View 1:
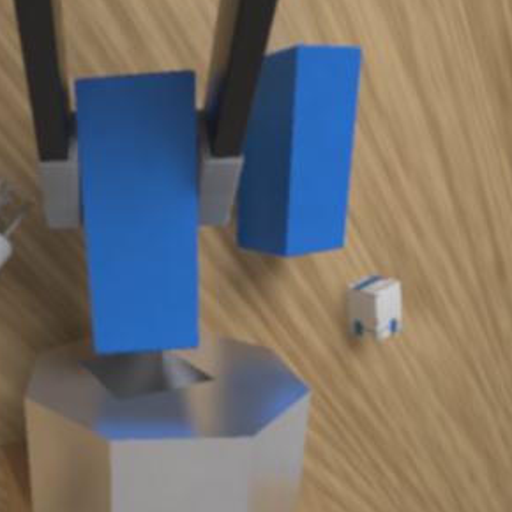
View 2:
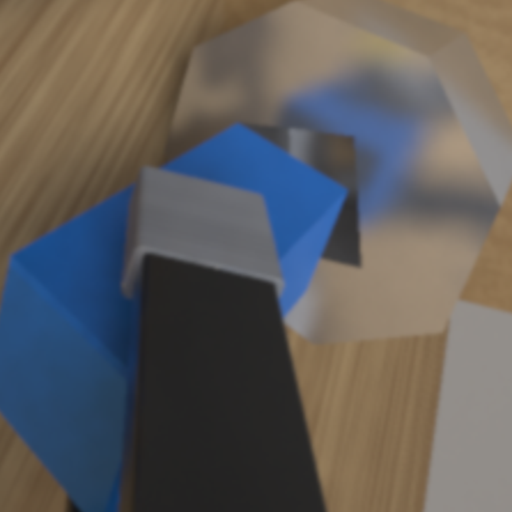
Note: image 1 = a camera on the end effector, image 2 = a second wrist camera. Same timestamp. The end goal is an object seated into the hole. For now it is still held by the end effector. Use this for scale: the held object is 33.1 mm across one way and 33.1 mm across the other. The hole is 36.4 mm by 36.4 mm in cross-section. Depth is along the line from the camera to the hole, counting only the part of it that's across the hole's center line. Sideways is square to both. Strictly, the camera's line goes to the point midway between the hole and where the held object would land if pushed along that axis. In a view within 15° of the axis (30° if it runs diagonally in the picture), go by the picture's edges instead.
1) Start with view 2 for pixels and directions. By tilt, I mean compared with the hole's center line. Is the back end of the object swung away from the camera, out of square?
Yes

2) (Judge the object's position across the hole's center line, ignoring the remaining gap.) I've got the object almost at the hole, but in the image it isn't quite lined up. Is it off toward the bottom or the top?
top

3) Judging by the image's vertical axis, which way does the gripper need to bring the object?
Down

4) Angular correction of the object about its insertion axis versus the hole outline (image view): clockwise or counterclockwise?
counterclockwise
